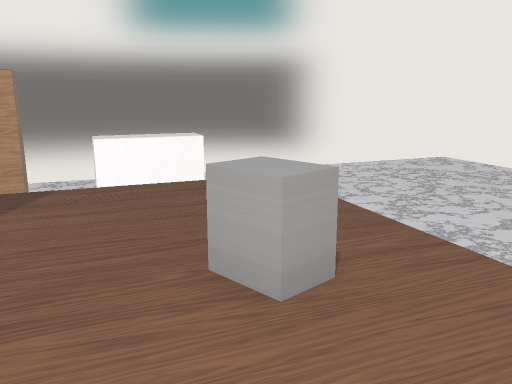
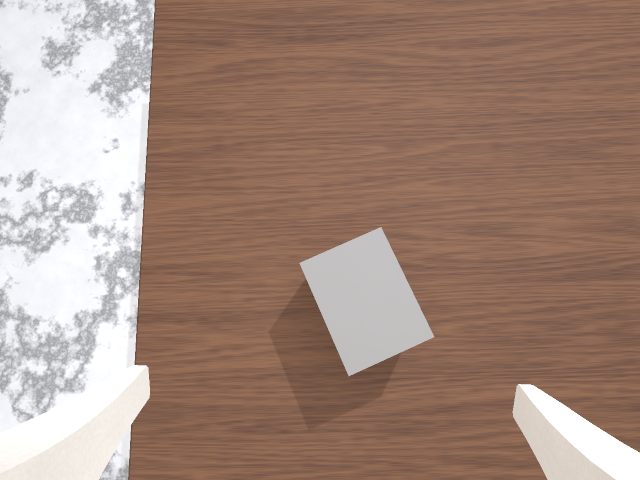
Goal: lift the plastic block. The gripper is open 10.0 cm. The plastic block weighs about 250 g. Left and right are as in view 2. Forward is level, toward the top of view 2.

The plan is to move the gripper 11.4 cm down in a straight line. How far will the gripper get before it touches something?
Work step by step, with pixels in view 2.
Path of the gripper's tip: (329, 389) to (330, 357)
Height above the table: 20.0 cm to 8.6 cm
Nothing is in the way.
Answer: All the way
